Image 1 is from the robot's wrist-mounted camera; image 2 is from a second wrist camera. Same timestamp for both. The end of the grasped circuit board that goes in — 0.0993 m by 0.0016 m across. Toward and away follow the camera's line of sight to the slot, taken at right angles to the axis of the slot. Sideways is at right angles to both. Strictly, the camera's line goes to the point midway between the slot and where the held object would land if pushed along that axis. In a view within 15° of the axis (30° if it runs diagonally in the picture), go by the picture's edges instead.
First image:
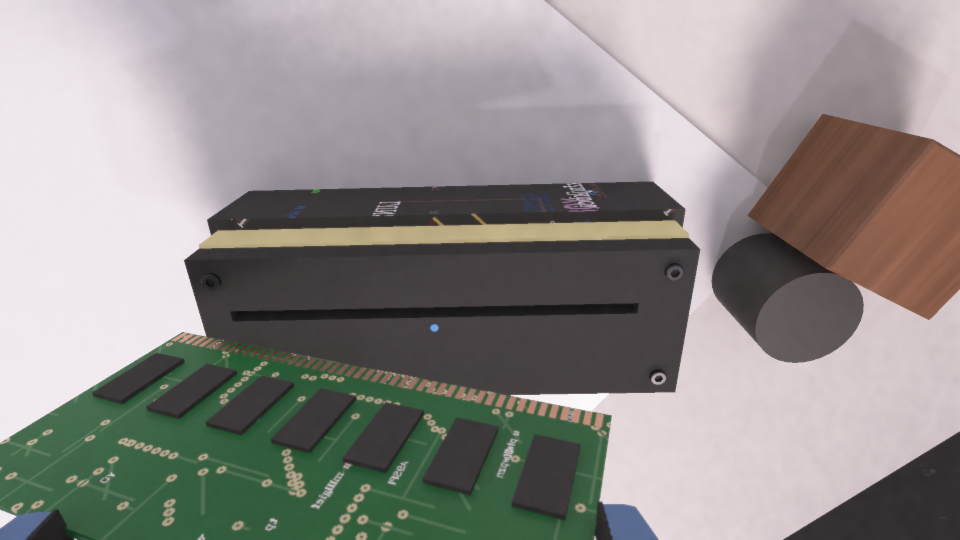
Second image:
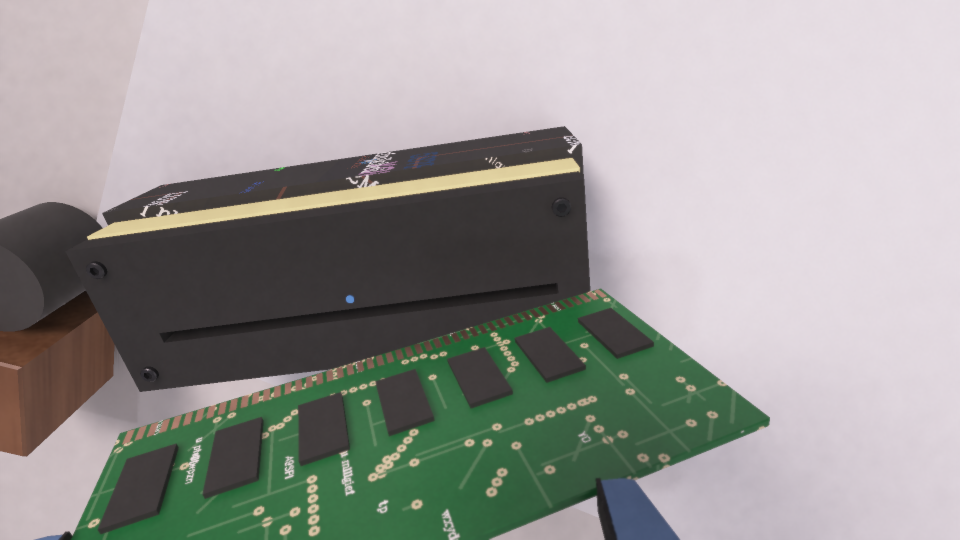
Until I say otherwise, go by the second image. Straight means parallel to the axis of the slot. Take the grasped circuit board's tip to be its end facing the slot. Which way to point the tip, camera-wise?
Toward the camera.
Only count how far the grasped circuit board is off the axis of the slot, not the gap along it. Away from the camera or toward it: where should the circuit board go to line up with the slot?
Away from it
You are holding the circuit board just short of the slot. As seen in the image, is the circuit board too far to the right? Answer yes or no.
Yes
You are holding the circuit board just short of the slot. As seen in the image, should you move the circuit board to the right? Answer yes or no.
No
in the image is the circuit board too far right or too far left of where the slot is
too far right
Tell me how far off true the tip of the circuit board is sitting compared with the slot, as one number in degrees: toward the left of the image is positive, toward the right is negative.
16°
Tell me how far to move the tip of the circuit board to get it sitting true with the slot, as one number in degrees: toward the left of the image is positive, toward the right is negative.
-16°
